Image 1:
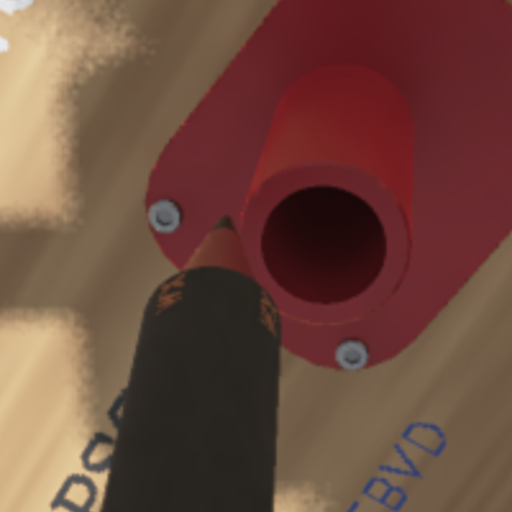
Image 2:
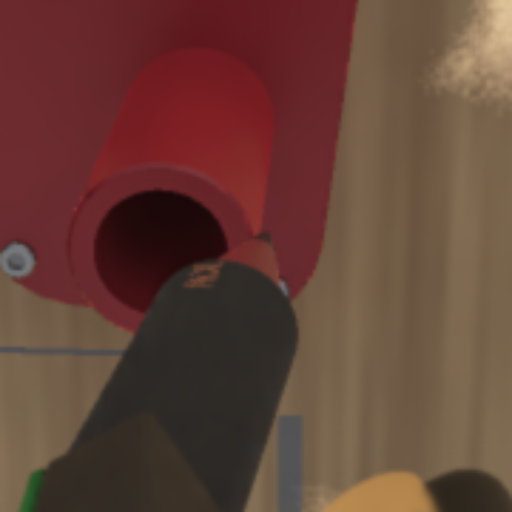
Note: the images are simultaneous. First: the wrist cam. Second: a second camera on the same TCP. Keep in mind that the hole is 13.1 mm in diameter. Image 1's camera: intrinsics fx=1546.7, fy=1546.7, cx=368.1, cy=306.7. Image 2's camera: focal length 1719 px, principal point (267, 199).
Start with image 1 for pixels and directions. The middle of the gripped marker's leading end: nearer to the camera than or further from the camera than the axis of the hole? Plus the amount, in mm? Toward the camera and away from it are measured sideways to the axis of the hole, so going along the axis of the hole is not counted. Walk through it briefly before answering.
Image 1: leading end at (225, 221), hole at (323, 245)
Image 2: leading end at (264, 237), hole at (161, 253)
Let g be the gap along the axis, d the offset away from image 1's camera, and s the offset to the right in image 1
s ≈ -10.3 mm
In image 1 it looks -0.8 mm out along the axis: 0.34 g + 0.93 d + 0.09 s = -0.8
In image 2 it looks -4.1 mm out along the axis: 0.38 g - 0.78 d + 0.49 s = -4.1
Solving: g = 1.6 mm, d = -0.4 mm
=> 0.4 mm nearer
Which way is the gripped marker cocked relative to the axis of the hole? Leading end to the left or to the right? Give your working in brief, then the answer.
Leading end at (225, 221)
50 mm back along its center line: (190, 495)
If it were straight, that would be at (144, 446)
The difference has a component of 56.0 px to the right
At about 13.85 px/mm, that's 56.0 / 13.85 = 4.0 mm
Its tail end leans asin(4.0 / 50) = 5° that way, so its leading end points to the left
=> Left
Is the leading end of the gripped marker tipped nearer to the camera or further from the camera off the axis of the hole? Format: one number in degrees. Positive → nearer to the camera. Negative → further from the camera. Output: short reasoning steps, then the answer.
If it were straight, the gripped marker would be seen about 20° from end-on
It's seen about 24° from end-on
Its tail end leans 24 - 20 = 4° further from the camera, so its leading end points nearer to the camera
=> 4
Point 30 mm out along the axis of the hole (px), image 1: (303, 365)
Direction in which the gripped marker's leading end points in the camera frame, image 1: [-0.03, -0.45, 0.89]
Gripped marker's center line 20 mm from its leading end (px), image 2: (230, 314)
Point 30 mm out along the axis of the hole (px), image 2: (121, 392)
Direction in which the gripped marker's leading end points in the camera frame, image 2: [0.14, -0.30, 0.94]
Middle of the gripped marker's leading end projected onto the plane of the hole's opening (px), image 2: (265, 231)
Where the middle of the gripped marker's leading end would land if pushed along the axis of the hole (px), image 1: (227, 216)
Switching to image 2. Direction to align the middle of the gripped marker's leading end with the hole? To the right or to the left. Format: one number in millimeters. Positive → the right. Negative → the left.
-9.3
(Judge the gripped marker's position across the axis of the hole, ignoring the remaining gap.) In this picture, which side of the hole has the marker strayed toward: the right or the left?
It has strayed toward the right.
